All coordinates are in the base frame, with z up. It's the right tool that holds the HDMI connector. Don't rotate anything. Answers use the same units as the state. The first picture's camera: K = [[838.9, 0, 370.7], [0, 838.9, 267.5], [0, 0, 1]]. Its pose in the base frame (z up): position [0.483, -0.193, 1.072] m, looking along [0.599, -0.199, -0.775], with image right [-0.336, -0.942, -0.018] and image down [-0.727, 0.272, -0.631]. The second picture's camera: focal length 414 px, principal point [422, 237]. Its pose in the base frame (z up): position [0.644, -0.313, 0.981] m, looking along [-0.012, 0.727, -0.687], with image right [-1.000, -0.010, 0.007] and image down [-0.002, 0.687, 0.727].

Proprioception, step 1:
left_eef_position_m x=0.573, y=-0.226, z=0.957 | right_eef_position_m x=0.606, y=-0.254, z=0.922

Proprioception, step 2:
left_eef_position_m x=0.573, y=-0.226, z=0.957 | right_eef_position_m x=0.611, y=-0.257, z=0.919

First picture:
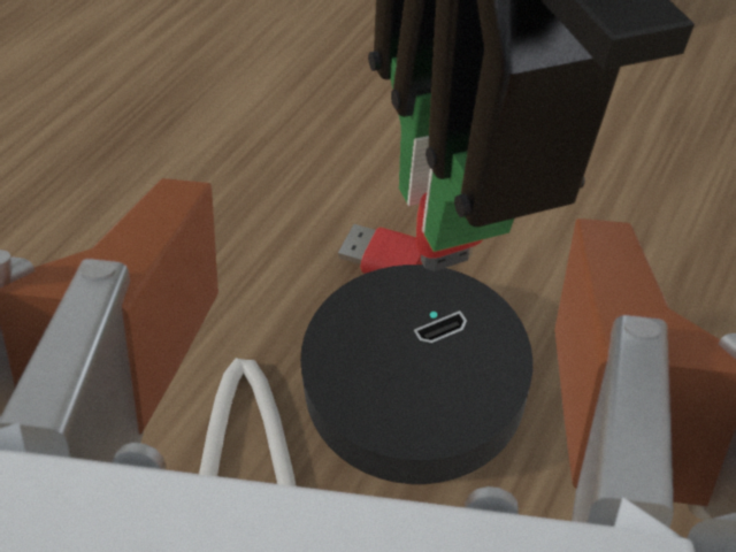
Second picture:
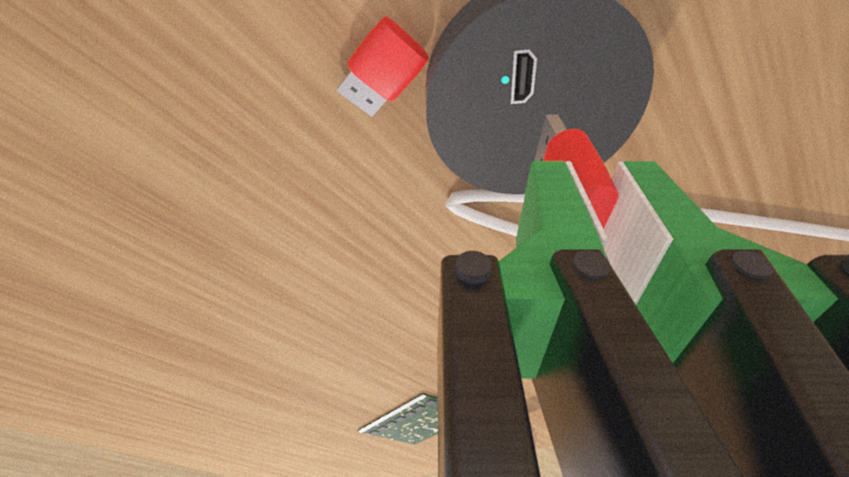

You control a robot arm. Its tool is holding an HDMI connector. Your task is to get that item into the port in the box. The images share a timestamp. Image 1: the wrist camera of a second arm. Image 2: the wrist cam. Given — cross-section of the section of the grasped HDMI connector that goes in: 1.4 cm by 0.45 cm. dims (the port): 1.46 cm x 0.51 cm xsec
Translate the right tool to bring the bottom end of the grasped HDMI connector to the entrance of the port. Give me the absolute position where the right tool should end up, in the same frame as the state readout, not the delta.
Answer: x=0.611, y=-0.257, z=0.887

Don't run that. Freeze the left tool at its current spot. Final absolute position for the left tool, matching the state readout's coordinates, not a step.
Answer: x=0.573, y=-0.226, z=0.957
